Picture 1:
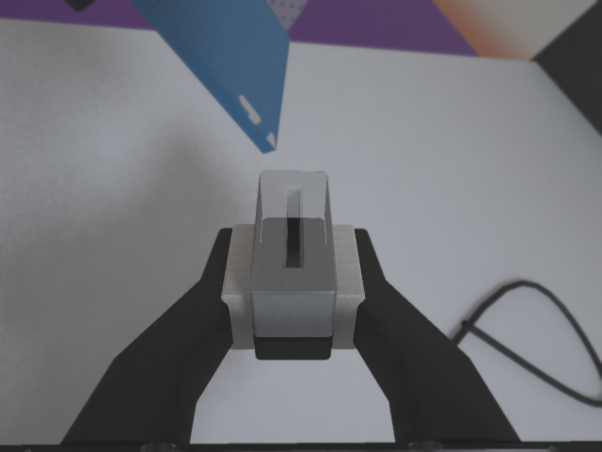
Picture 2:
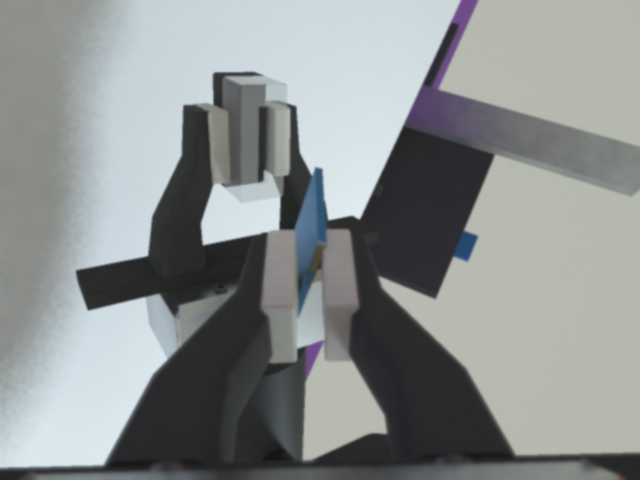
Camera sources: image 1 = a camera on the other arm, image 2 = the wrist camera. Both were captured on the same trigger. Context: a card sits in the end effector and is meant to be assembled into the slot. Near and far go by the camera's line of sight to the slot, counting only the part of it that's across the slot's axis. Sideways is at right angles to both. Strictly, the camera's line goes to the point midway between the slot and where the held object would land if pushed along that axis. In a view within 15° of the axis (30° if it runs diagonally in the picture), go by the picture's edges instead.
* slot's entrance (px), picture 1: (293, 222)
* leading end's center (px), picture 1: (278, 92)
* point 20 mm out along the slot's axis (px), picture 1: (293, 139)
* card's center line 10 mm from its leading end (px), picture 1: (240, 39)
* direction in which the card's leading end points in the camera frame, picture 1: [0.47, 0.48, 0.74]
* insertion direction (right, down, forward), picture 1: [-0.02, 0.73, 0.68]
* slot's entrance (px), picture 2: (263, 145)
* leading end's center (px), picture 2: (306, 203)
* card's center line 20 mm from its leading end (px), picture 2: (307, 249)
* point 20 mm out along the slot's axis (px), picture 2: (293, 165)
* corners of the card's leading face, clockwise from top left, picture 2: (315, 166), (322, 168), (299, 236), (292, 234)
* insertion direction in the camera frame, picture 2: [-0.53, -0.44, 0.72]
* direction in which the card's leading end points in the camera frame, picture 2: [-0.03, -0.65, 0.76]
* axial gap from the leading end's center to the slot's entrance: 32 mm
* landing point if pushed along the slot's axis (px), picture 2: (256, 166)
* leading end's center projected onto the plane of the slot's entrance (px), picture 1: (281, 245)
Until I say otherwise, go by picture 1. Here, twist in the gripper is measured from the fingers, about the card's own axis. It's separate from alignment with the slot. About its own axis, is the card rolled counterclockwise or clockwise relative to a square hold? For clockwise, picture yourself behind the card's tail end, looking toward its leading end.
clockwise
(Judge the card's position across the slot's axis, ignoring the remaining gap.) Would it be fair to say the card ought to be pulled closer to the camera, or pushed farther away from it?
pushed
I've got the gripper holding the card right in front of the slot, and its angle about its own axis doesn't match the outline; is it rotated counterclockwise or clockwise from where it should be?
It's rotated 8° clockwise from where it should be.
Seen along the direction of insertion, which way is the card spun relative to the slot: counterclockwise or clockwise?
It's spun clockwise.
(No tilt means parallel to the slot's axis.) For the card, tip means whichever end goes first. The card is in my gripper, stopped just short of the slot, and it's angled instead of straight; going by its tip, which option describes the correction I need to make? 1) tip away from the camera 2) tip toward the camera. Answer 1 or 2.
2
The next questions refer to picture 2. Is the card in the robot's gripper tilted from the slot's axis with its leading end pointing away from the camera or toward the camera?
away
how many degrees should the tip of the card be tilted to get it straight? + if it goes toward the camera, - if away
+18°
